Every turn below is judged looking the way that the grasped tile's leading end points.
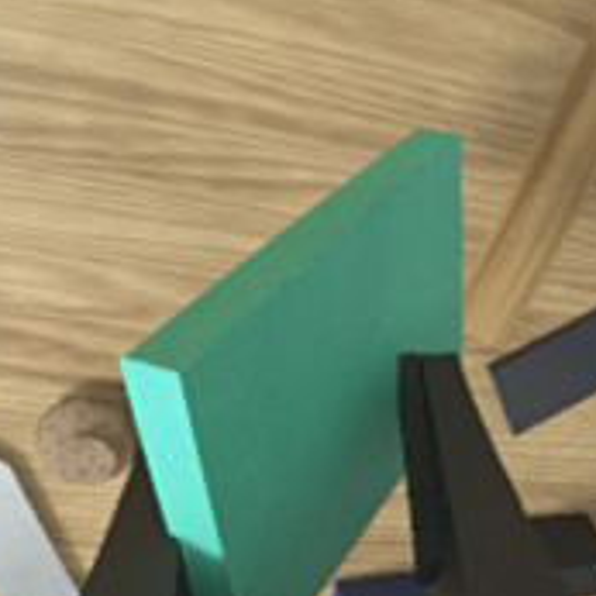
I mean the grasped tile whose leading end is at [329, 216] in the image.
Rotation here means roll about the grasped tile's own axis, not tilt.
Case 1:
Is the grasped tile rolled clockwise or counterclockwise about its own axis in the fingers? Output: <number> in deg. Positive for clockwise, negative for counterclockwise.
-32
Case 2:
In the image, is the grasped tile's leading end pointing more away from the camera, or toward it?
toward
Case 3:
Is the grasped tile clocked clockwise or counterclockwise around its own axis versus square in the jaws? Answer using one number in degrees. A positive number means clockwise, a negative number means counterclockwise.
-32
